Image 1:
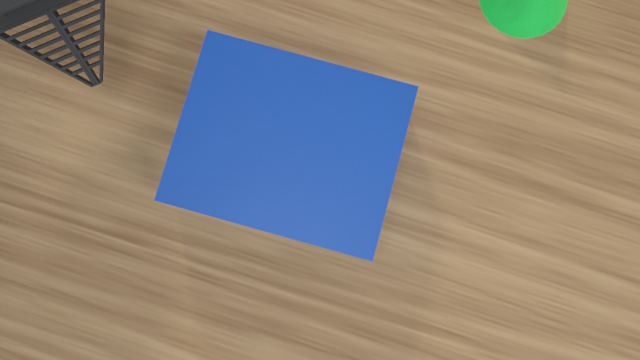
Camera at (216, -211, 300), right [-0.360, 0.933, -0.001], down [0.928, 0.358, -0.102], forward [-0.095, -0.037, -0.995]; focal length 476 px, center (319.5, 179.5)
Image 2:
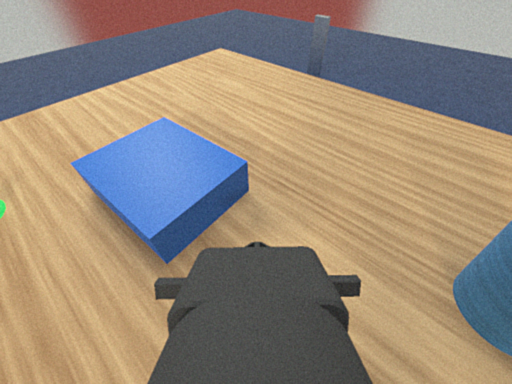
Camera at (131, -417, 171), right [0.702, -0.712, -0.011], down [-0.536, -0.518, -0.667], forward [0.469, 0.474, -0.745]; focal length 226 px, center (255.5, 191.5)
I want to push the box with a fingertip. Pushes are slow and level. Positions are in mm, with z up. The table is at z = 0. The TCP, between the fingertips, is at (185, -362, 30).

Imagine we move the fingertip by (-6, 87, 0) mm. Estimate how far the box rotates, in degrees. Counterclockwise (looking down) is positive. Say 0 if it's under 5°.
0
